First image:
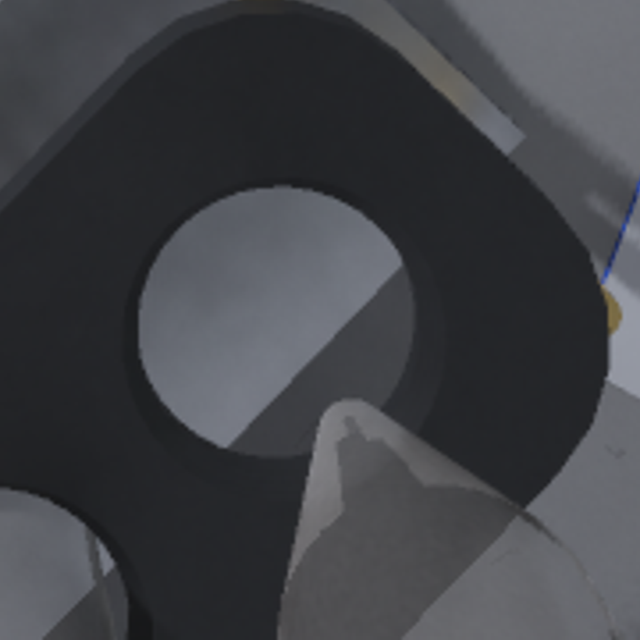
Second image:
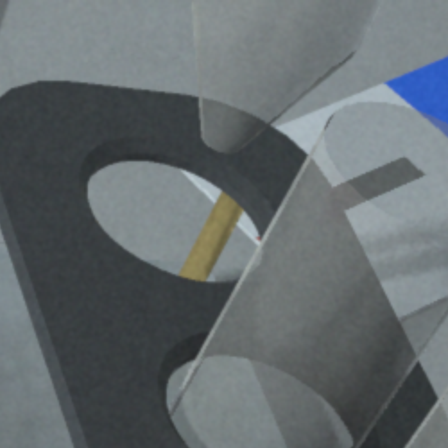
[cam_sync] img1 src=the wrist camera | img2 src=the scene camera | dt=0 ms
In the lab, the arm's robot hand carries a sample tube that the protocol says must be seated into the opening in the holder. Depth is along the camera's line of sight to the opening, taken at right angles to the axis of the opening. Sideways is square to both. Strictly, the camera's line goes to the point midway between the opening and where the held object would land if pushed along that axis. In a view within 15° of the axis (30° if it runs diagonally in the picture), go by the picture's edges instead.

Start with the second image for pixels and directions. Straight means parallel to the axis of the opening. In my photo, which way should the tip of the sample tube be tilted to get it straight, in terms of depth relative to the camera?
Toward the camera
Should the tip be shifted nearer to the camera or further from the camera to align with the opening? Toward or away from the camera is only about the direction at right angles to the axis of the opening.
nearer
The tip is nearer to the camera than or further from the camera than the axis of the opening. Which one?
further
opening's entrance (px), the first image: (284, 339)
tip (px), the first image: (353, 434)
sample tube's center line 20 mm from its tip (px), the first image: (429, 620)
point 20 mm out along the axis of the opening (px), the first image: (354, 501)
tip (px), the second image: (221, 139)
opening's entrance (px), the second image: (181, 207)
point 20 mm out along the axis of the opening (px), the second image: (233, 103)
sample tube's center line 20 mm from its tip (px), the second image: (269, 29)
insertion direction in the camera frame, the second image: [-0.27, 0.64, 0.72]
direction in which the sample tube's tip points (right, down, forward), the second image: [-0.20, 0.63, 0.75]
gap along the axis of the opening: 12.1 mm
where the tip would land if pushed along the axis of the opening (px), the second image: (190, 201)
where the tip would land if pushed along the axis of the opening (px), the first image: (310, 341)
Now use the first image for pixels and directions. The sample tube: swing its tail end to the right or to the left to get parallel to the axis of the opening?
right
